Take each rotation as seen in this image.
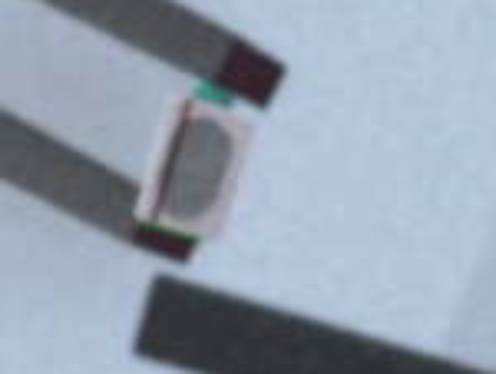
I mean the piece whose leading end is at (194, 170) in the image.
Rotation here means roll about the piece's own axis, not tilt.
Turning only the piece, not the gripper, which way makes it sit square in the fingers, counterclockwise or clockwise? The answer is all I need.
clockwise
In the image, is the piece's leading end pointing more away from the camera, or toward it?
toward
